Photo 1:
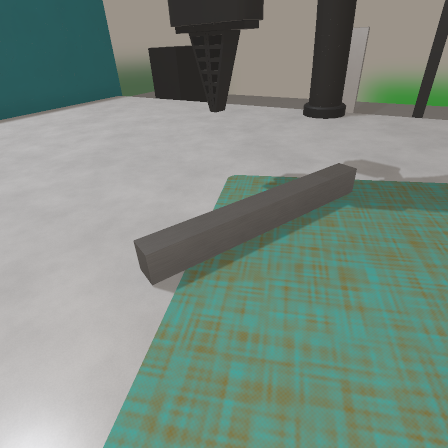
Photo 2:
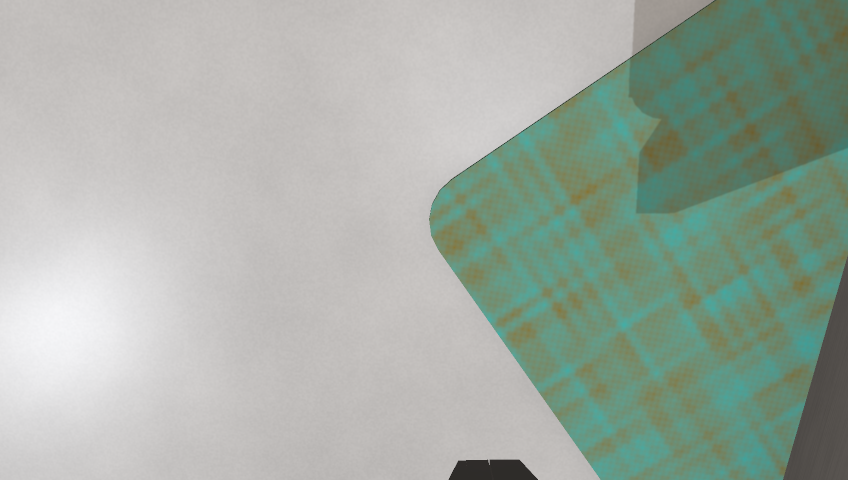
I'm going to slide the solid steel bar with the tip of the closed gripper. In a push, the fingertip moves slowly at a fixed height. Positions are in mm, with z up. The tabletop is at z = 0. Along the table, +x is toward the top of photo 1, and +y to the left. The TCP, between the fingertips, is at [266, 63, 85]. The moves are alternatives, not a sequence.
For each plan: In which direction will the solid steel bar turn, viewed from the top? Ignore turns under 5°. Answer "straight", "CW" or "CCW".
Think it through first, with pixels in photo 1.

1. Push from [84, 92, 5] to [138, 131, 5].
Center of mass: [265, 211]
Path: [176, 285] to [139, 241]
Looking along the push, its line passes 108 mm left of the center of mass.
Pushing on the left turns it clockwise.
Answer: CW

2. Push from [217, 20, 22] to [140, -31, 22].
Center of mass: [265, 211]
Path: [260, 182] to [332, 218]
Looking along the push, its line passes 27 mm left of the center of mass.
Pushing on the left turns it clockwise.
Answer: CW

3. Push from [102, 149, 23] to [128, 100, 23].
Center of mass: [265, 211]
Path: [98, 252] to [171, 230]
Looking along the push, its line passes 1 mm left of the center of mass.
That leaves almost no lever to turn it.
Answer: straight
